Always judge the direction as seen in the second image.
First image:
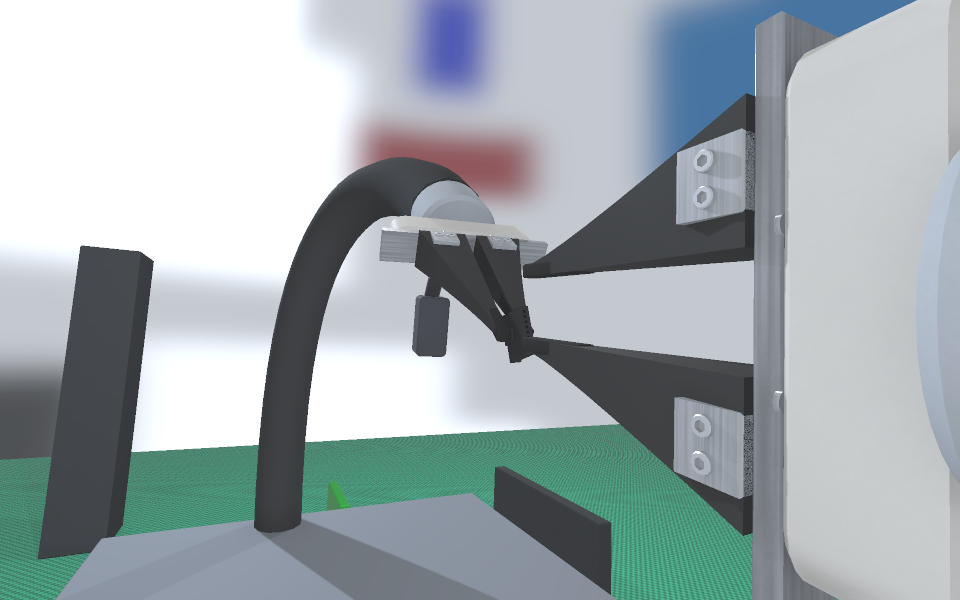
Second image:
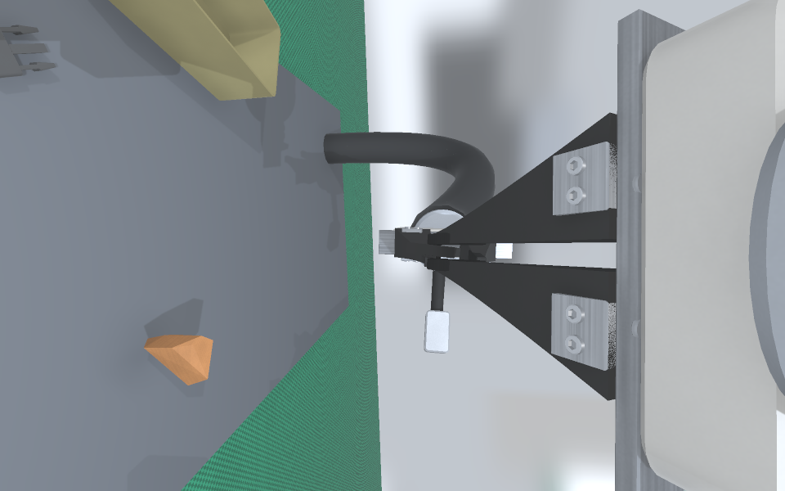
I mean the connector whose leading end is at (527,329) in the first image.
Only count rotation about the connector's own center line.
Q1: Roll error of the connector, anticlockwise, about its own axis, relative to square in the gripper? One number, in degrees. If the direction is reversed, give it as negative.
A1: -5

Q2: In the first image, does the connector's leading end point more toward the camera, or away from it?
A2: Toward

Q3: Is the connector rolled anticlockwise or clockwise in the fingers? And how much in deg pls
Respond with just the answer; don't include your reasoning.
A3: Clockwise, 5°
